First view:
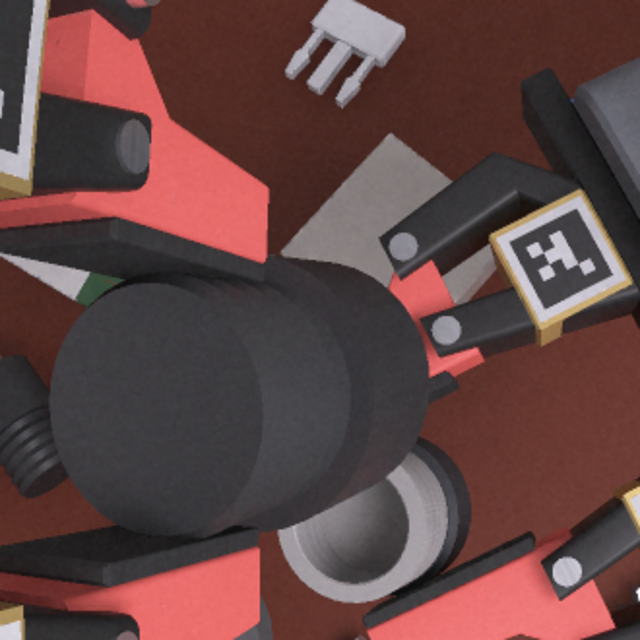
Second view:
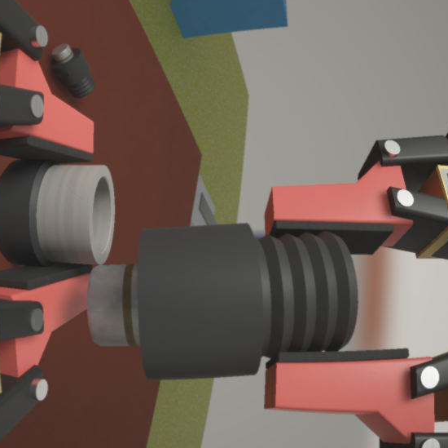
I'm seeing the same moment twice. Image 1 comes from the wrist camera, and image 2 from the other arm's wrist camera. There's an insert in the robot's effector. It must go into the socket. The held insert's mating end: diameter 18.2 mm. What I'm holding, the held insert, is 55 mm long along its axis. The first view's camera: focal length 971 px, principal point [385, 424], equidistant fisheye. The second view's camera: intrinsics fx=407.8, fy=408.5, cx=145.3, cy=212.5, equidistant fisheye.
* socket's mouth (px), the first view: [349, 524]
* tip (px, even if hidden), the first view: [344, 375]
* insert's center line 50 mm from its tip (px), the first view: [172, 406]
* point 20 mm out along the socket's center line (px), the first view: [297, 540]
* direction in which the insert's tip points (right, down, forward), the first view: [0.32, -0.11, 0.94]
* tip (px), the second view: [96, 305]
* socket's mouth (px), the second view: [103, 214]
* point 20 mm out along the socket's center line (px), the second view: [185, 217]
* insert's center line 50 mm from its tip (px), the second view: [317, 293]
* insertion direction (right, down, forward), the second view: [-0.99, -0.03, 0.15]
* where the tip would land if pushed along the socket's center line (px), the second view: [90, 305]
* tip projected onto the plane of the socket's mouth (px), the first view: [347, 376]
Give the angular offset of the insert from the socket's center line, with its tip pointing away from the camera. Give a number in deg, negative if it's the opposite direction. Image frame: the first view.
-1
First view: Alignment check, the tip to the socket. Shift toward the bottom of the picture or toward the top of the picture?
down
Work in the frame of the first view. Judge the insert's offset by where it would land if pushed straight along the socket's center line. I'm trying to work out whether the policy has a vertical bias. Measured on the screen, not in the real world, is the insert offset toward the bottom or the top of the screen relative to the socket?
Top
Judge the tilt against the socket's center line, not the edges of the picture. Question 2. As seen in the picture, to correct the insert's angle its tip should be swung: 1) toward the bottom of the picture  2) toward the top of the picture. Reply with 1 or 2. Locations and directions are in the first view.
1
